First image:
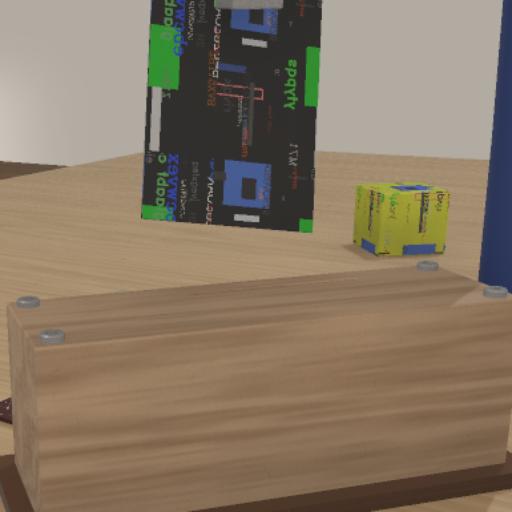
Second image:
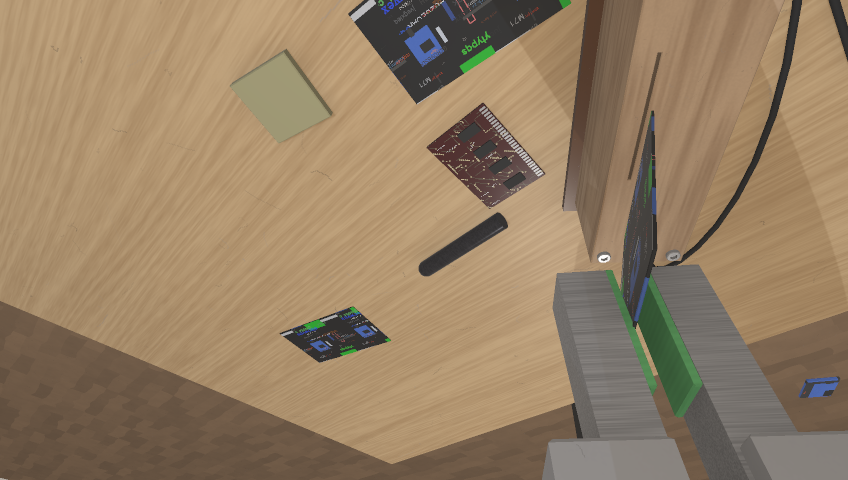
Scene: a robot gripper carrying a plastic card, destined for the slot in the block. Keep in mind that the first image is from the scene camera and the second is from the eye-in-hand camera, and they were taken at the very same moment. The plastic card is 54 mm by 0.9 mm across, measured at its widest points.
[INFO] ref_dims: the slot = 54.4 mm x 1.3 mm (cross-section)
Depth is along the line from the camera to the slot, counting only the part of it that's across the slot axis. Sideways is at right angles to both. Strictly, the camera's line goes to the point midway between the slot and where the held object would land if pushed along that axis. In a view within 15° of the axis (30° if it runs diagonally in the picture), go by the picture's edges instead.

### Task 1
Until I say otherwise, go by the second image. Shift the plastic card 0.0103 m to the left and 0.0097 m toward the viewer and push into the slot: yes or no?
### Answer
No. That move goes the wrong way. Tilt the plastic card's tail end 10 deg to the right and 16 deg away from the viewer, pivoting on its tip. Move the plastic card 0.0103 m to the right and 0.0097 m toward the viewer. Then slide it straight in.
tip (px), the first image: (228, 226)
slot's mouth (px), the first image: (274, 286)
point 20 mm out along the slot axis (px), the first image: (277, 220)
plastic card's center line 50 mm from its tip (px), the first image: (236, 57)
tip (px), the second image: (637, 179)
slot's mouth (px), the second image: (643, 123)
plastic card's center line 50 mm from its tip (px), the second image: (634, 253)
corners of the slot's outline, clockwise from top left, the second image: (657, 55), (661, 55), (631, 177), (628, 177)
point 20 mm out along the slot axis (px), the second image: (658, 150)
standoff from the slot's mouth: 0.0185 m
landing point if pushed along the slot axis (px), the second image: (626, 153)
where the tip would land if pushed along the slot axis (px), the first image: (227, 287)
